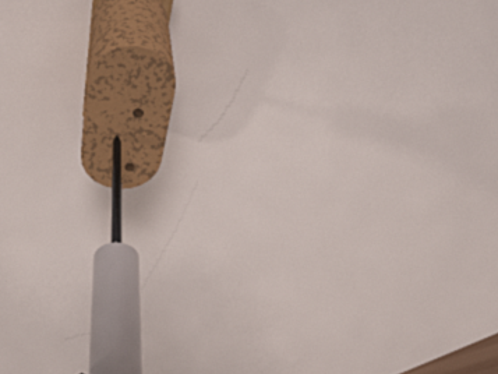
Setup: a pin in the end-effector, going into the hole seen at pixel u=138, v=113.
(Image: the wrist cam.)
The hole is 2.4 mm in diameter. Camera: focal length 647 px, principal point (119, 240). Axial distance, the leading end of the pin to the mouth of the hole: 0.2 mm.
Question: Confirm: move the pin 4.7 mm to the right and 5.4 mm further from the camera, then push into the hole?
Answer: No. That move goes the wrong way. Shift the pin 4.7 mm to the right and 5.4 mm nearer to the camera. Then push it straight in.
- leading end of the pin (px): (117, 134)
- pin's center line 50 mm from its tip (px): (116, 302)
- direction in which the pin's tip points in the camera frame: [0.00, -0.68, 0.74]
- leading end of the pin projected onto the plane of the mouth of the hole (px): (117, 134)
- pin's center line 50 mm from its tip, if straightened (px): (116, 302)
